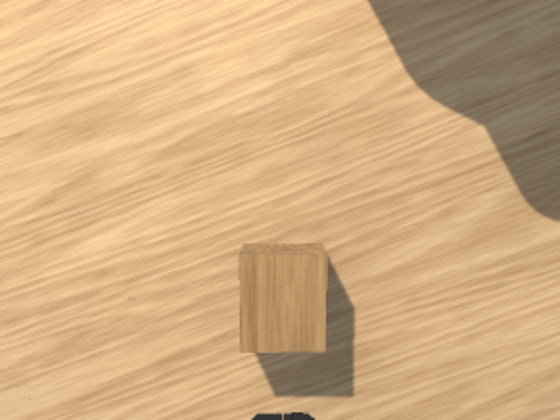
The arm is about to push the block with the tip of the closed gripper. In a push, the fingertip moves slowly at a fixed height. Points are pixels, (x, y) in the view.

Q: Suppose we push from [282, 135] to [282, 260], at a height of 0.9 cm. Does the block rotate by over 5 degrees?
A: No
